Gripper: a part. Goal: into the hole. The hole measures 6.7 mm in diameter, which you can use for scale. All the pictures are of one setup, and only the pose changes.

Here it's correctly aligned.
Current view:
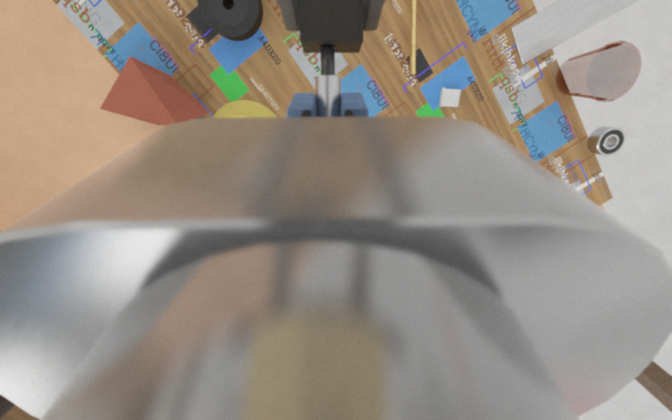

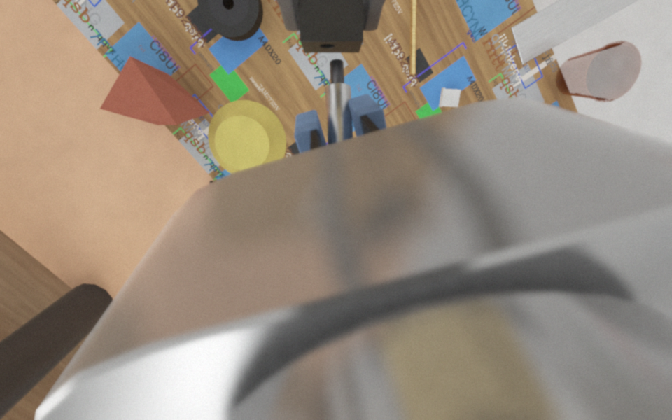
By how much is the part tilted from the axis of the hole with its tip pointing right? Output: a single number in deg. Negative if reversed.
-2.1
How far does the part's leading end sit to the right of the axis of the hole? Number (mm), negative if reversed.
4.0
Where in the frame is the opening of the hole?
(327,46)

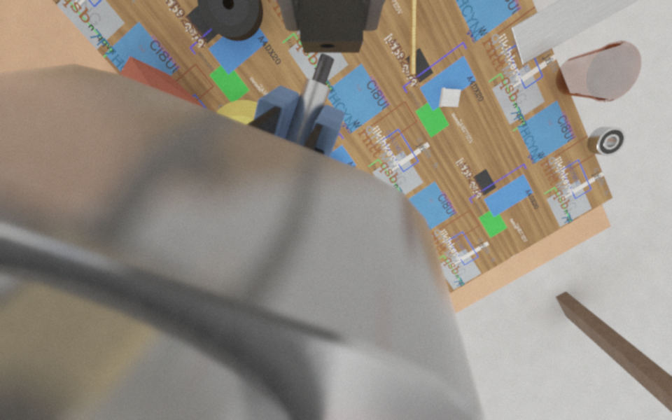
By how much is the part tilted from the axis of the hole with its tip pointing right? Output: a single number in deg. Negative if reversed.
21.9
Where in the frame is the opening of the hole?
(327,46)

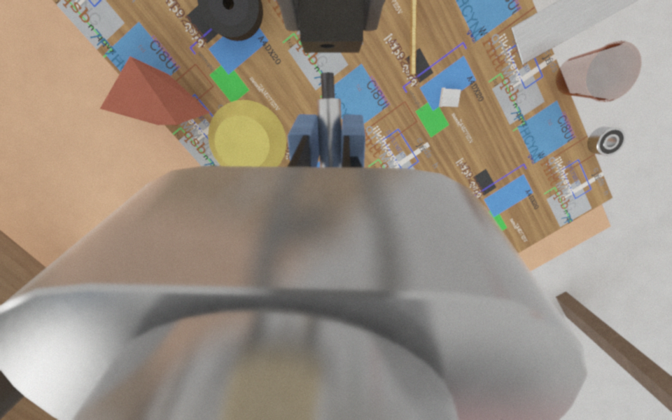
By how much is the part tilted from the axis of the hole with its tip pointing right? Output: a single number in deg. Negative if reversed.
-1.8
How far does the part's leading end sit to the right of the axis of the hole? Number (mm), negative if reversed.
-0.3
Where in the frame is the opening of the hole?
(327,46)

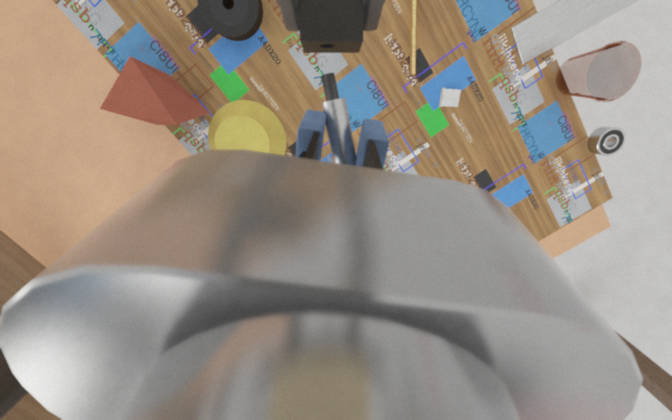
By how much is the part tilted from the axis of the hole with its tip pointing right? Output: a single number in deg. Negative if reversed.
-11.5
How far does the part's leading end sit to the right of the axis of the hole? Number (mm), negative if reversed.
-0.1
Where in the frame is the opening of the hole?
(327,46)
